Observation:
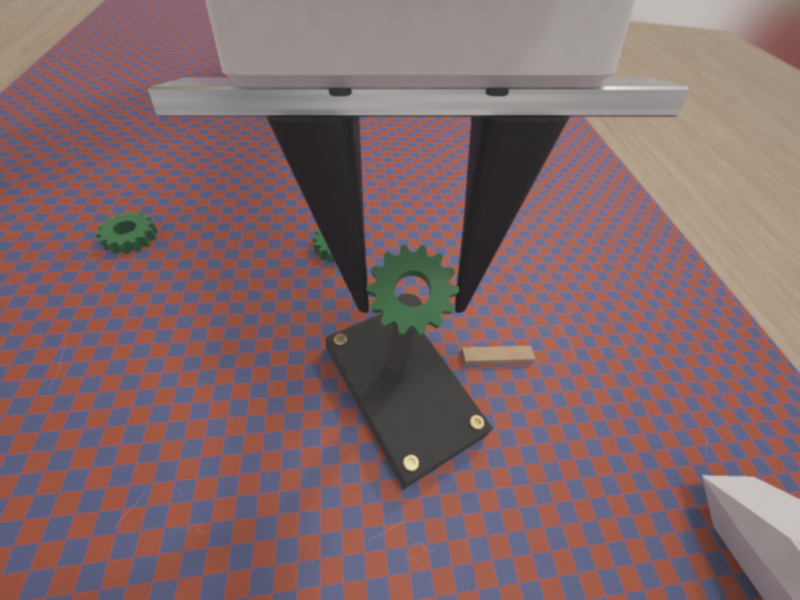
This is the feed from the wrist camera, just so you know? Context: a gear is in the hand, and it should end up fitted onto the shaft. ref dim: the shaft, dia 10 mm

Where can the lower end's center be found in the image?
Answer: [411, 293]

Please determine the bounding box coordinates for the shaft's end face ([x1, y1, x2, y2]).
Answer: [394, 293, 422, 315]

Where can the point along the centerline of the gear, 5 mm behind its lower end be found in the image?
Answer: [412, 290]

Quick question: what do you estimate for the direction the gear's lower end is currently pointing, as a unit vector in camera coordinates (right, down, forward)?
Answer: [0.00, 0.17, 0.99]

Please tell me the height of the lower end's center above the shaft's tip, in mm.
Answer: 7.2 mm

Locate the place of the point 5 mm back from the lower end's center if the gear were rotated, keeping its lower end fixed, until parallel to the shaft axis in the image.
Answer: [414, 283]

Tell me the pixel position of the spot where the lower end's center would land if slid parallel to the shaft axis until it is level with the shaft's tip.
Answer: [409, 305]

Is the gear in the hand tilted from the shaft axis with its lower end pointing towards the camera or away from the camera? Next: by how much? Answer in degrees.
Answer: away, 29°

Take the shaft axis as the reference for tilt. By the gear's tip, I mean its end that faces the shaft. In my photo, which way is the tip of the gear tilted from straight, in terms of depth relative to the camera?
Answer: Away from the camera

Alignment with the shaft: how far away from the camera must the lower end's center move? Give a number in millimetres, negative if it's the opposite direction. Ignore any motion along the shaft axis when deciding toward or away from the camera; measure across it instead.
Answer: 0.7

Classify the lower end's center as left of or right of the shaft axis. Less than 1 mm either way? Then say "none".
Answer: none
